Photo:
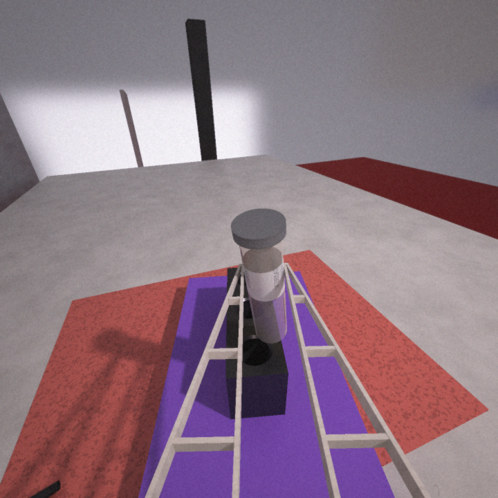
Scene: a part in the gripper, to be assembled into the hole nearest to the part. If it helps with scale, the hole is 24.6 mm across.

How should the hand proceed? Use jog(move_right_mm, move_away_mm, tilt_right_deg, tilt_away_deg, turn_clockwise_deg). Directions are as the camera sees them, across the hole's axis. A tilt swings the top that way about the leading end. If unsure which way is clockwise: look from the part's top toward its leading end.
jog(-12.8, -3.4, 5, 9, 0)
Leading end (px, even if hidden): (271, 329)
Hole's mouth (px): (254, 349)
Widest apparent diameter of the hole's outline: 32 px
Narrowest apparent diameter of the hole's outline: 27 px
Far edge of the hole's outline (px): (254, 336)
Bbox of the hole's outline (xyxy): [238, 336, 270, 363]
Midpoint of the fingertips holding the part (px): (263, 266)
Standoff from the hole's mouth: 18.5 mm
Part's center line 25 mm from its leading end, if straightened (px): (271, 304)
